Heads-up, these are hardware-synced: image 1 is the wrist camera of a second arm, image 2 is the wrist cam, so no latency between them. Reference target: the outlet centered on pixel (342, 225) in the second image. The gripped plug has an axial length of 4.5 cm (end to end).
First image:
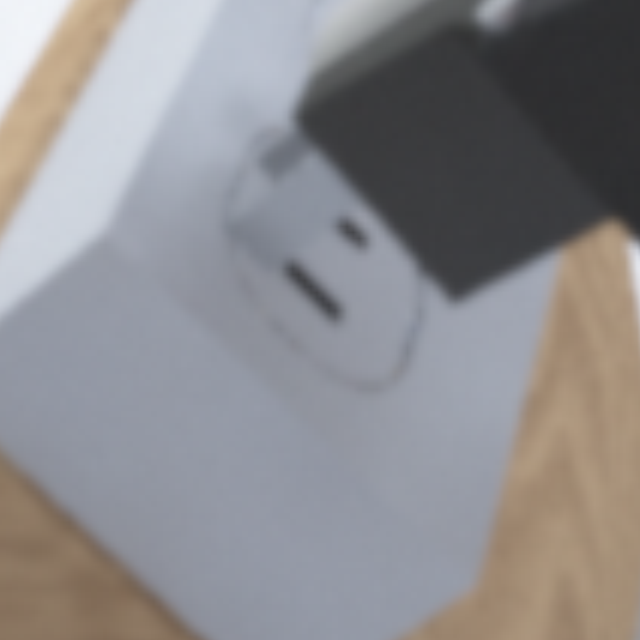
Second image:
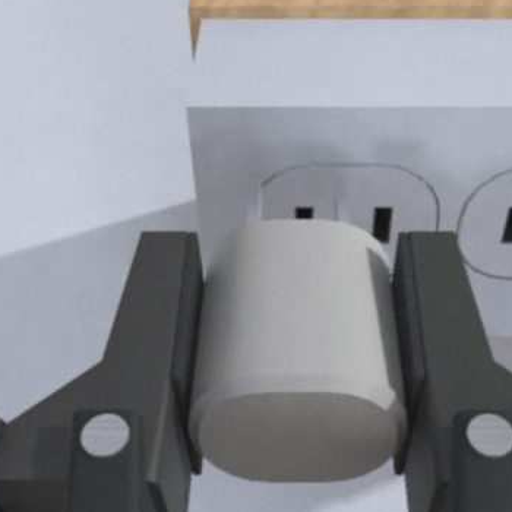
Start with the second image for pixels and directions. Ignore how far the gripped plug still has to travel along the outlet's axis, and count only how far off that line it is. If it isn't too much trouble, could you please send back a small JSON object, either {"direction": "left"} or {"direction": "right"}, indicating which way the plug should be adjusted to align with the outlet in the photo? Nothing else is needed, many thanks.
{"direction": "right"}
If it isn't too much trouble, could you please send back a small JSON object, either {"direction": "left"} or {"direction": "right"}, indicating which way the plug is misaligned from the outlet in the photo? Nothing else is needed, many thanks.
{"direction": "left"}
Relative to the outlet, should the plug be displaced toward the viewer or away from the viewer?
Away from the viewer
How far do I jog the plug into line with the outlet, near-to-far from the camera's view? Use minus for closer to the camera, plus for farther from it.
+10.0 mm
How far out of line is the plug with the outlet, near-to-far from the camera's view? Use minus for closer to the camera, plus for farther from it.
-10.0 mm
